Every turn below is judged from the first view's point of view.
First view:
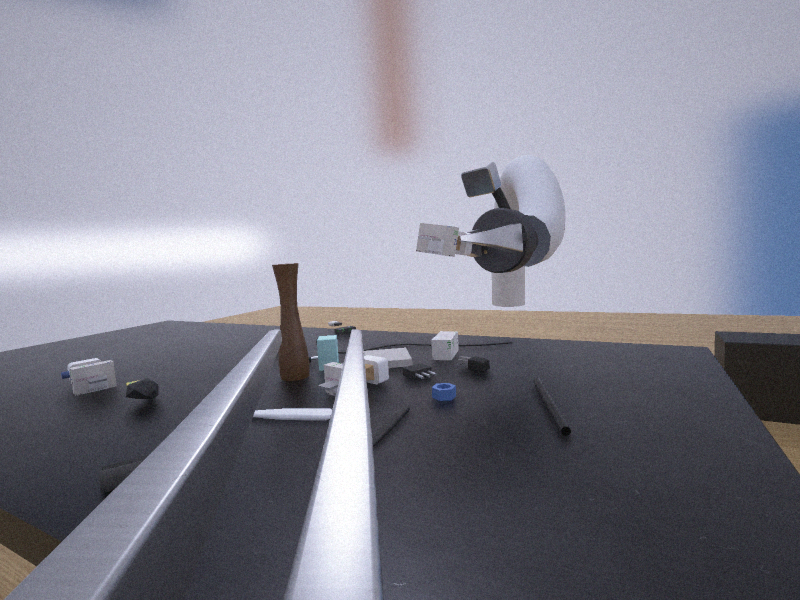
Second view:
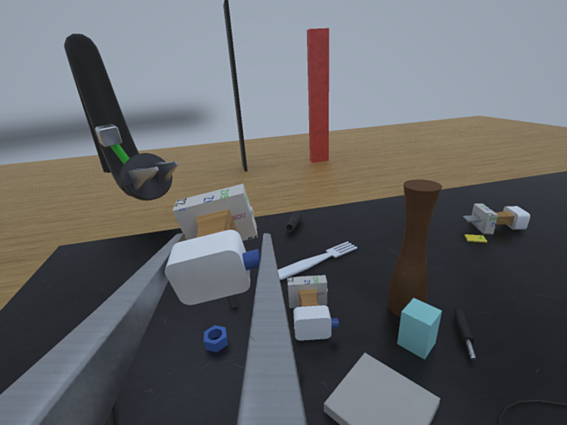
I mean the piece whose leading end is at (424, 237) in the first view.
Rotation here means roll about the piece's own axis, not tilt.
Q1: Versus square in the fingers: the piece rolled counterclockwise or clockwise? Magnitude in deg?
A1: clockwise, 13°
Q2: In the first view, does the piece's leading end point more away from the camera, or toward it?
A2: toward
